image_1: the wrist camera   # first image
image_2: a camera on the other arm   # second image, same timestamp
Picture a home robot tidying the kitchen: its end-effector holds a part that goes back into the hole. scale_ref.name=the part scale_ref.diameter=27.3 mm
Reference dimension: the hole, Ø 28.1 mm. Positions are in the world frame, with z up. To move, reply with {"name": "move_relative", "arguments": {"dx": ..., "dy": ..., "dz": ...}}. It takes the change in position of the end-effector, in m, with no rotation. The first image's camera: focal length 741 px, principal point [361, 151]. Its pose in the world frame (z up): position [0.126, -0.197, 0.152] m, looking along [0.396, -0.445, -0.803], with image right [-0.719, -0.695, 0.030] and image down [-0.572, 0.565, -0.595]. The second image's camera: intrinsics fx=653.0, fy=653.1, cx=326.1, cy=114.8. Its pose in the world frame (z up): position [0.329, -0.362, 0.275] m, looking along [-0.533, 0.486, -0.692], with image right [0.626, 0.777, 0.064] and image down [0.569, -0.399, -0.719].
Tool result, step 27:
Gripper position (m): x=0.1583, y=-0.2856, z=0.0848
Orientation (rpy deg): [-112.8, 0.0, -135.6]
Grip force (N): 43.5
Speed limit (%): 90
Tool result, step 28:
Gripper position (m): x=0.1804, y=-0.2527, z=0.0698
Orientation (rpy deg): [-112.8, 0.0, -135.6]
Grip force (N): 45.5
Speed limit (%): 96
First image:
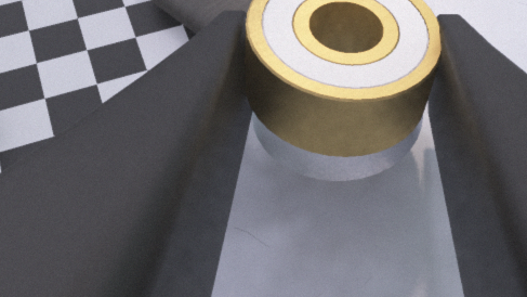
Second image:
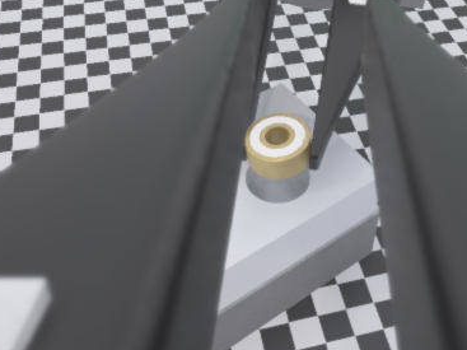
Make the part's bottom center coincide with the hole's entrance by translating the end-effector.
{"name": "move_relative", "arguments": {"dx": 0.0026, "dy": -0.0029, "dz": -0.0107}}
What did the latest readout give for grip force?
45.5 N
